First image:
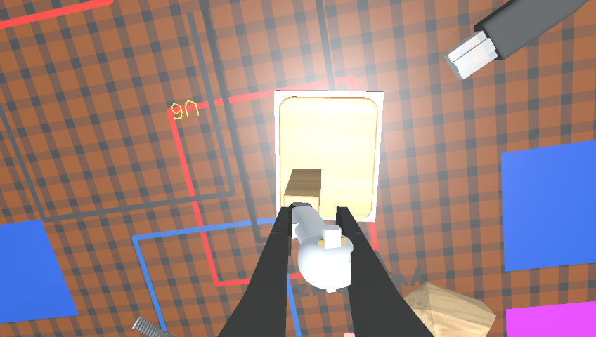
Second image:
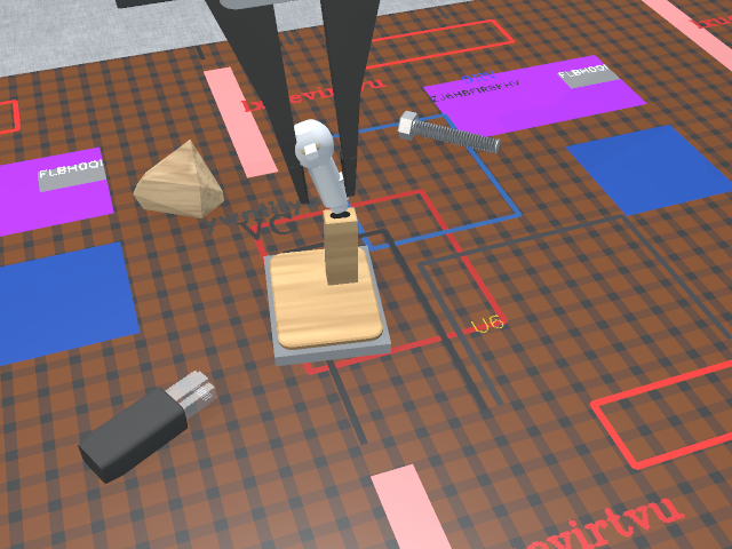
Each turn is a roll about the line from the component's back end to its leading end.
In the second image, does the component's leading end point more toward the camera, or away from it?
away
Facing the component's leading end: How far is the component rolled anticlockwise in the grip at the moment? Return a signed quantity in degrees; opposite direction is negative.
0.0
